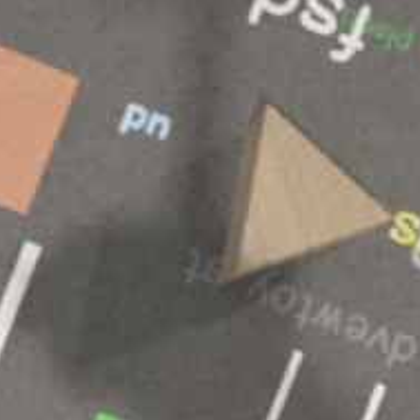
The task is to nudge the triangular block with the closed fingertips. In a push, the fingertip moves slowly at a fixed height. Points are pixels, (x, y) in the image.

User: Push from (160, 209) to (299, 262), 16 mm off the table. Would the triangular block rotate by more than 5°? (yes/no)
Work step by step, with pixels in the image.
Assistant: In the image, it goes mostly right.
The center of mass is at (286, 208).
The push's line passes below the center of mass.
Pushing right, below the center of mass, turns it counterclockwise.
Answer: yes
